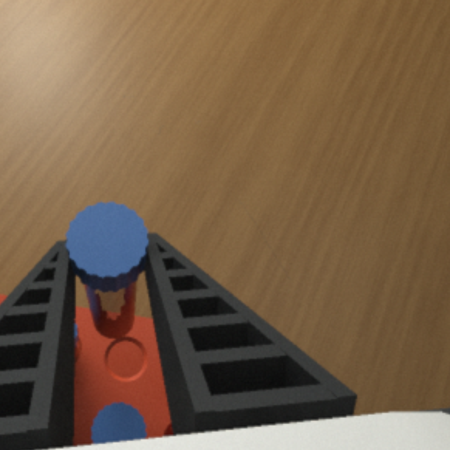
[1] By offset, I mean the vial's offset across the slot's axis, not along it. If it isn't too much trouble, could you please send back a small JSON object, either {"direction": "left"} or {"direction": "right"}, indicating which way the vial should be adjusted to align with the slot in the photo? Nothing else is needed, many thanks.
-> {"direction": "right"}
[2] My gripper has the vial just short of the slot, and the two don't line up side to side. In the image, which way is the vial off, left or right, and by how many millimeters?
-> Left, 7 mm
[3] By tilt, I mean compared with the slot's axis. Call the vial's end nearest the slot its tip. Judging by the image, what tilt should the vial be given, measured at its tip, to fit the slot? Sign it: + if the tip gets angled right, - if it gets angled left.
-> -3°
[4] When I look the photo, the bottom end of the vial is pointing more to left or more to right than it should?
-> right
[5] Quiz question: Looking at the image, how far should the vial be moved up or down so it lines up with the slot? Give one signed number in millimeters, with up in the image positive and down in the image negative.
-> -8 mm
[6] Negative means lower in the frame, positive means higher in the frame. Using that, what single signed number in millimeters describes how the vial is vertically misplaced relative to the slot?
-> +8 mm
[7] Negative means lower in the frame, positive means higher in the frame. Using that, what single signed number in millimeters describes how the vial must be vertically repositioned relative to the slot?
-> -8 mm
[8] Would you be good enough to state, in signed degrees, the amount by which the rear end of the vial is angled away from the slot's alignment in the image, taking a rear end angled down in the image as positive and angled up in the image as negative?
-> -3°
